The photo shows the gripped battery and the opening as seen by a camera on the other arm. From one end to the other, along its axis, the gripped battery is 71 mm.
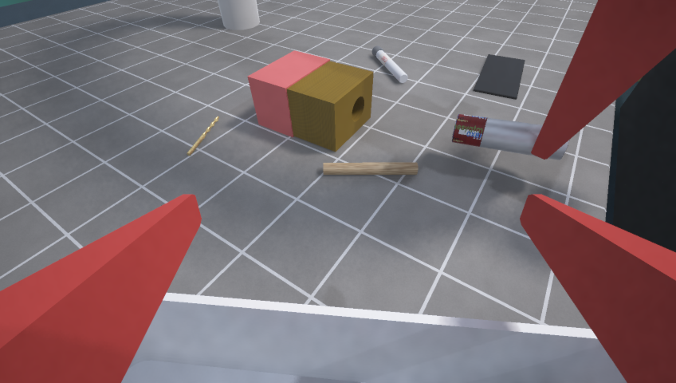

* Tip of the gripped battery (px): (455, 128)
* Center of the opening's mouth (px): (358, 109)
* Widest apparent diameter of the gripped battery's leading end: 29 px
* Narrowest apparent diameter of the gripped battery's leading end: 2 px
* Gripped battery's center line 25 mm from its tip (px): (491, 133)
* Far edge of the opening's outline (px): (363, 110)
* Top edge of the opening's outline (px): (361, 96)
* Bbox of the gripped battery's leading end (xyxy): [451, 113, 458, 142]
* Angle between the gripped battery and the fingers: 79°
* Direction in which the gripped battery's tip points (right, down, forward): [-0.89, -0.24, 0.38]
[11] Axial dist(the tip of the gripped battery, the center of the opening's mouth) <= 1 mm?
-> No
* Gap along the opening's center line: 81 mm
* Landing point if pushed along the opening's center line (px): (361, 100)
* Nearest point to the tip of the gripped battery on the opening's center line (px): (451, 137)
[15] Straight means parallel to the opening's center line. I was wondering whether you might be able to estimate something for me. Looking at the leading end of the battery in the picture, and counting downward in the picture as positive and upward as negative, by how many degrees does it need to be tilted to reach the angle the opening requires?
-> -8°
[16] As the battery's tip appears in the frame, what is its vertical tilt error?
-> Tip tilted down
